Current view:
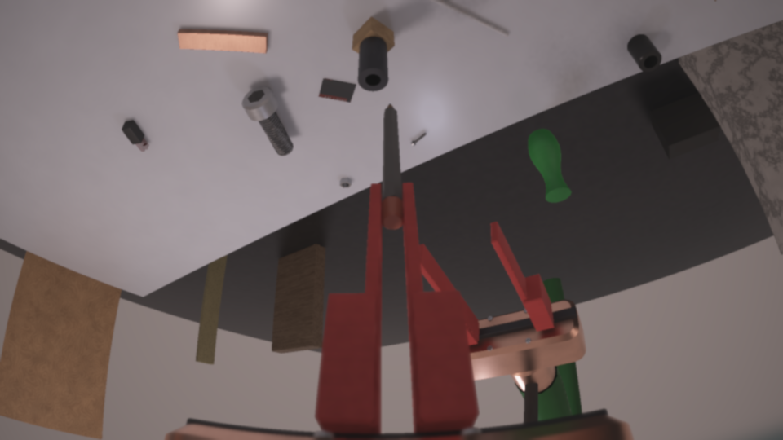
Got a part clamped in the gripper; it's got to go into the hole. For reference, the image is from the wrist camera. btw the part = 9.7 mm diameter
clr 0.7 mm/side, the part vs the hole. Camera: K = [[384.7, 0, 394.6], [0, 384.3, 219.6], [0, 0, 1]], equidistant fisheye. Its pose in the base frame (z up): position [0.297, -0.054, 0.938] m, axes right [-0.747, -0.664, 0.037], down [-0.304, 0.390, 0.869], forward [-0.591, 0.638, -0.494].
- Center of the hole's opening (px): (373, 80)
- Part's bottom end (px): (390, 103)
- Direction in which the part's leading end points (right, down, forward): [-0.02, -0.63, 0.78]
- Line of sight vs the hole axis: 39°
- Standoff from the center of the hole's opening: 0.0107 m
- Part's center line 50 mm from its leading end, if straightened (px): (392, 157)
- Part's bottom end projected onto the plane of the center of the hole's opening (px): (389, 94)
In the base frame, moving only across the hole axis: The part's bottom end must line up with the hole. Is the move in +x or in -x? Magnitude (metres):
+x, 0.0180 m
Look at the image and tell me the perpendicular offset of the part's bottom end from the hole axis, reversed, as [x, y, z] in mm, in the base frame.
[18.0, -2.7, 0.0]
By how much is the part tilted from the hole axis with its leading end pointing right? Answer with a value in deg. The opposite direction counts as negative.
+1
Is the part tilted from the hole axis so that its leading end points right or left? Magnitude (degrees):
Right, 1°
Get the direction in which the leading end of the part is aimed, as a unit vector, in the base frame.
[-0.25, 0.26, -0.93]
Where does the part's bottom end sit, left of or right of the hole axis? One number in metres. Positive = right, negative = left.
+0.0118
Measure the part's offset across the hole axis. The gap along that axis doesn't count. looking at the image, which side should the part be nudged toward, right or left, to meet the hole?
left
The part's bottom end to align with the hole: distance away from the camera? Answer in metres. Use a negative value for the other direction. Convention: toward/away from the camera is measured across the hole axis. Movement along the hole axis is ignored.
-0.0139
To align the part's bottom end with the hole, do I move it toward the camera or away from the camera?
Toward
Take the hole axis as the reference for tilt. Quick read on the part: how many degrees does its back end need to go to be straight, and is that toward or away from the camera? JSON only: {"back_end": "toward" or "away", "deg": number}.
{"back_end": "away", "deg": 21}
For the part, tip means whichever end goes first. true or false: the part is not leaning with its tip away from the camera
false
